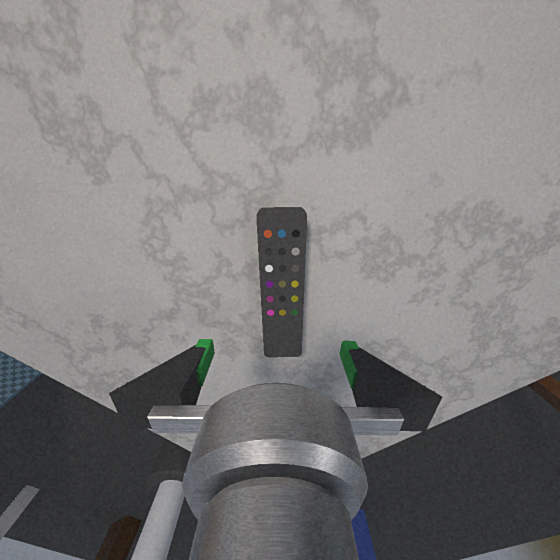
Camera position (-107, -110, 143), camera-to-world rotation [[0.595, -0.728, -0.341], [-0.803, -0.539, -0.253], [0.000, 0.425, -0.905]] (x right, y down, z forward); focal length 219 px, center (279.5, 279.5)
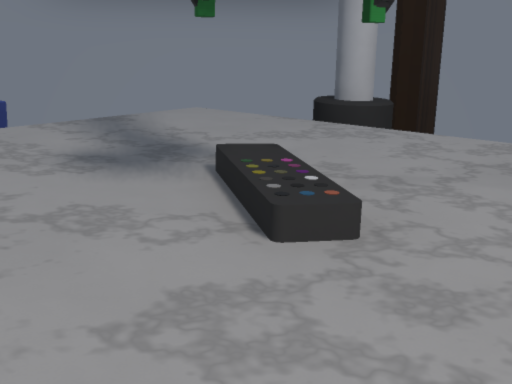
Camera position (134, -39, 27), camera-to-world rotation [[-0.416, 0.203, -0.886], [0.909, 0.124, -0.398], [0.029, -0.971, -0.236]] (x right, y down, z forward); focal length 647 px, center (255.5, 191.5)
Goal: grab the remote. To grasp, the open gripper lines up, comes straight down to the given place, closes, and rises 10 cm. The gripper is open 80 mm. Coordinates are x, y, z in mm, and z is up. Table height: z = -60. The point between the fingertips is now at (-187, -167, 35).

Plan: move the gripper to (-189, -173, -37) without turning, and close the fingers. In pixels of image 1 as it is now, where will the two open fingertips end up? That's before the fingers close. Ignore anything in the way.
(239, 297) and (324, 298)

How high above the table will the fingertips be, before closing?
23 mm

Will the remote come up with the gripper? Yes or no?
No
